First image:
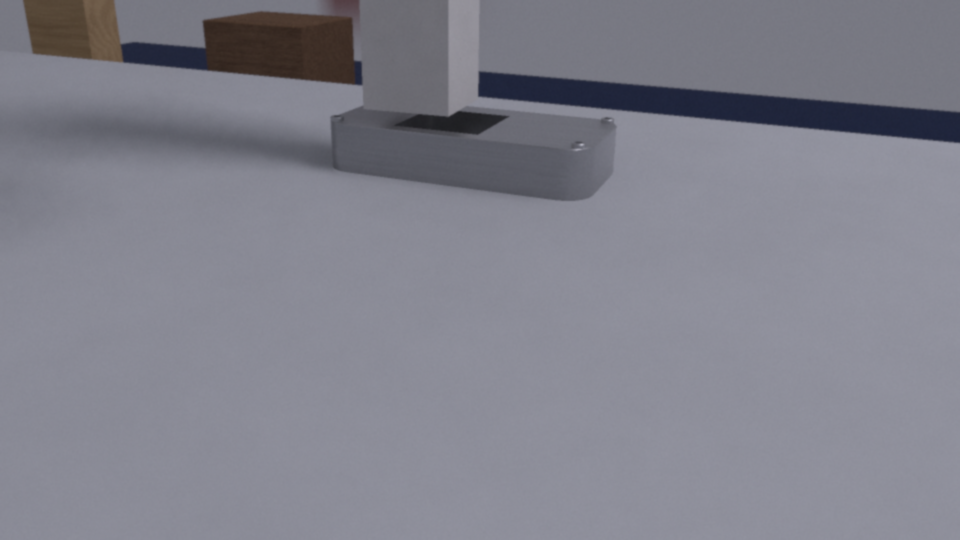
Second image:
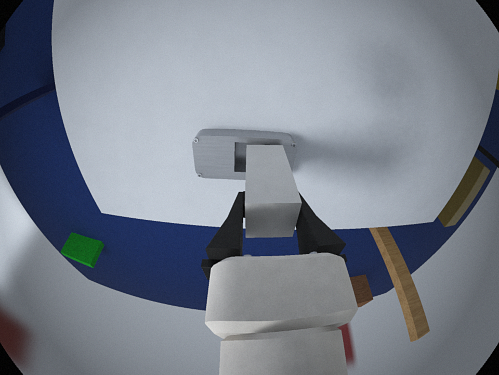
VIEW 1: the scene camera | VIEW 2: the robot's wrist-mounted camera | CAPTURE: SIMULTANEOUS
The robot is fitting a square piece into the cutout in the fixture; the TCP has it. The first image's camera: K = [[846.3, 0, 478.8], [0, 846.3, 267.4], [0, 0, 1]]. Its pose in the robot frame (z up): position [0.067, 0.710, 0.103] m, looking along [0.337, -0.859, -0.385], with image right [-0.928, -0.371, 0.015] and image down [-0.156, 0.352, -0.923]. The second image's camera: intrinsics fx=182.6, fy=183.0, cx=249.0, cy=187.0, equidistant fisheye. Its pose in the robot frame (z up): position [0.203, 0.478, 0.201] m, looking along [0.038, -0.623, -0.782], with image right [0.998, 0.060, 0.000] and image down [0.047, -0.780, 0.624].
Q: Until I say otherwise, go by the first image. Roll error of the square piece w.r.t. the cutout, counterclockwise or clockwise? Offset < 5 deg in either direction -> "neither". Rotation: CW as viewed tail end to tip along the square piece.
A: neither
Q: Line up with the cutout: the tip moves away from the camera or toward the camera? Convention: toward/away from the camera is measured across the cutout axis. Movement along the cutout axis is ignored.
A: toward
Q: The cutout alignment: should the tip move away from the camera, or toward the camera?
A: toward
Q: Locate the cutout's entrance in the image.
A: (453, 120)
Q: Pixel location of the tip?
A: (422, 103)
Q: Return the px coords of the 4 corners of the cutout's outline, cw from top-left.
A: (393, 125), (431, 108), (510, 116), (477, 134)
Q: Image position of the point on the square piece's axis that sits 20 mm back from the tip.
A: (422, 56)
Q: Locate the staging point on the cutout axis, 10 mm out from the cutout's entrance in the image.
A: (453, 97)
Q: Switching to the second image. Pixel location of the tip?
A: (264, 160)
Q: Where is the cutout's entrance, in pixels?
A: (251, 158)
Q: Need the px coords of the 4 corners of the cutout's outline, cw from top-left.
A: (234, 142), (270, 144), (266, 173), (234, 171)
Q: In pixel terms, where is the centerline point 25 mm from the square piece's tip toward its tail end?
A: (265, 173)
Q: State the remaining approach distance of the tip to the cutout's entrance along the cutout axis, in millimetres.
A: 6.4 mm
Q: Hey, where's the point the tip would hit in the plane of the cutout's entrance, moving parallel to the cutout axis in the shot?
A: (263, 157)
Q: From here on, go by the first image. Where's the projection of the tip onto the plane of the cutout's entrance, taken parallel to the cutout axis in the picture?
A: (422, 118)
